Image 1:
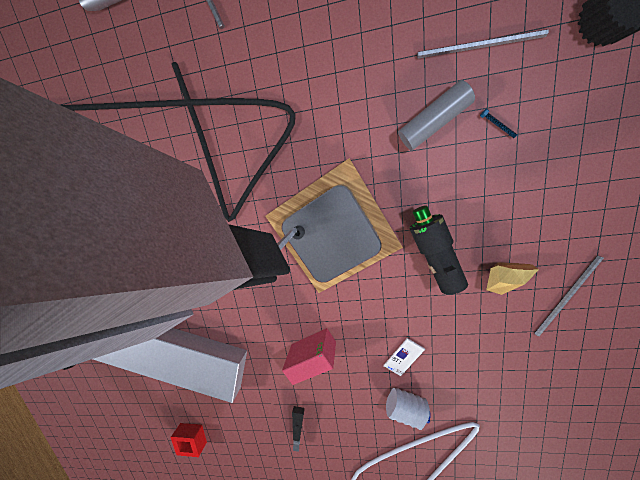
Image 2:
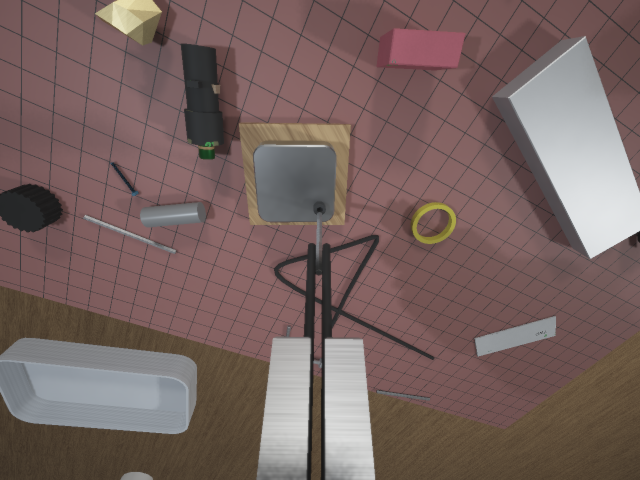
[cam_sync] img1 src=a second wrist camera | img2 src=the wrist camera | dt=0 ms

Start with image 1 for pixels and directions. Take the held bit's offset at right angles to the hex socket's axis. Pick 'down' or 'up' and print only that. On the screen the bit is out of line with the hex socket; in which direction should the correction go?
down

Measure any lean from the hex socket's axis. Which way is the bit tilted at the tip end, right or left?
Left

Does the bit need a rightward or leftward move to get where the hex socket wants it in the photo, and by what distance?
Rightward, 1.6 mm
